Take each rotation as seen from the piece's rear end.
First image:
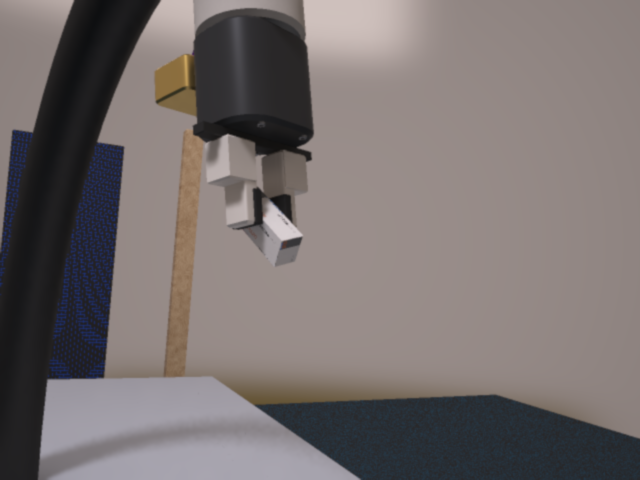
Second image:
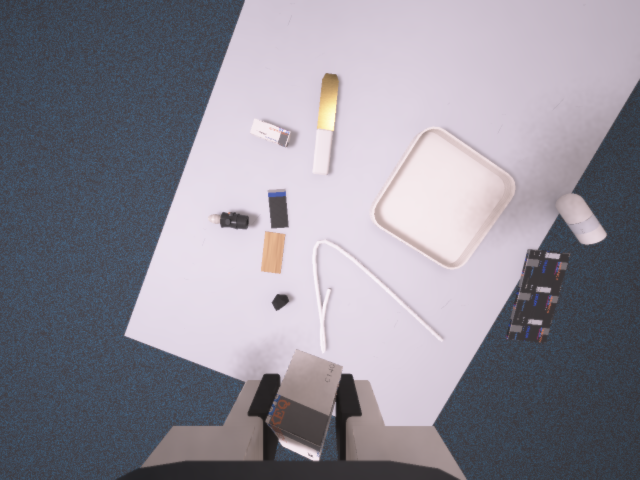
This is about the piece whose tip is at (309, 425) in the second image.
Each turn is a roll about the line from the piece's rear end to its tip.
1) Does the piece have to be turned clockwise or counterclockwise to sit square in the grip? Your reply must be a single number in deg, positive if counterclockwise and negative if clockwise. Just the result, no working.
+20
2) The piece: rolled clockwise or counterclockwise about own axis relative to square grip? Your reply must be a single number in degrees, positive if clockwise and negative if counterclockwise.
+20
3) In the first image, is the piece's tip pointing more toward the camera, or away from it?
Toward
